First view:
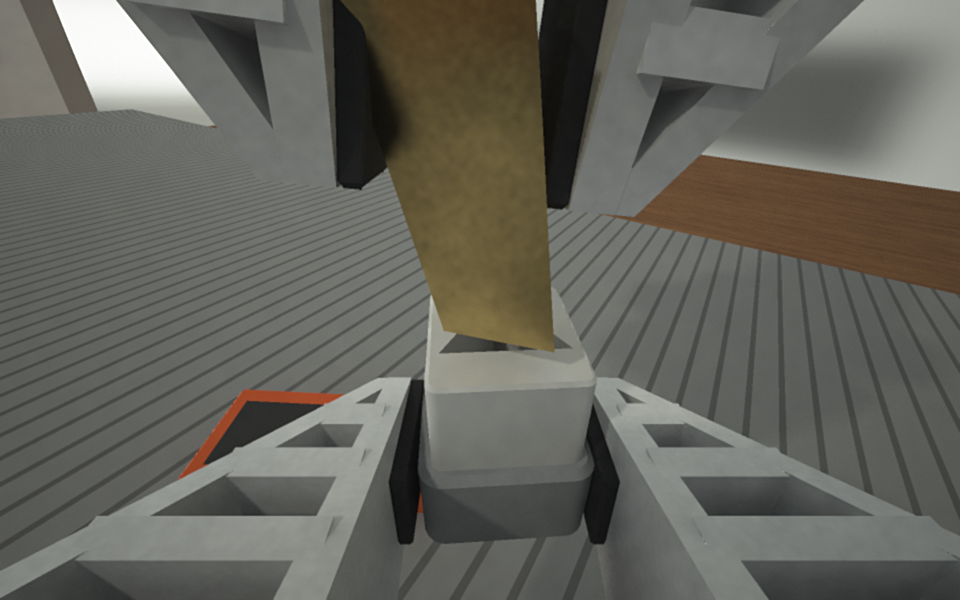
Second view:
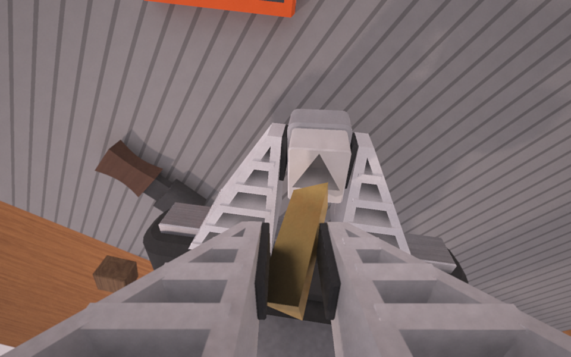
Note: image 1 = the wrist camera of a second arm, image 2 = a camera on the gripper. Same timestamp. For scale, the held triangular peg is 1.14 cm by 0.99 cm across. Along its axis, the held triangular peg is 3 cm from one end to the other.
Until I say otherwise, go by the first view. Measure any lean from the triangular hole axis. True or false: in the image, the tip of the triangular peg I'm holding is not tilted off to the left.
True

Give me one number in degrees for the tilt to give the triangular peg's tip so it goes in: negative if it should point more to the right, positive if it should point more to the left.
+8.3°

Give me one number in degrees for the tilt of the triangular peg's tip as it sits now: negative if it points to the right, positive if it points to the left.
-8.3°

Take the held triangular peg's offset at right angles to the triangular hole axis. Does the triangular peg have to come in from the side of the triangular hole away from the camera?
No

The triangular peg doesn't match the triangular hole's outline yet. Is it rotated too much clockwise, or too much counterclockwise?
It's rotated too much clockwise.

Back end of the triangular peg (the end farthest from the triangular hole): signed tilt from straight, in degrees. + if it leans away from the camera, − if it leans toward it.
-14.2°

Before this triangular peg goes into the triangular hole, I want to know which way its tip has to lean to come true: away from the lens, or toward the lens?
Toward the lens
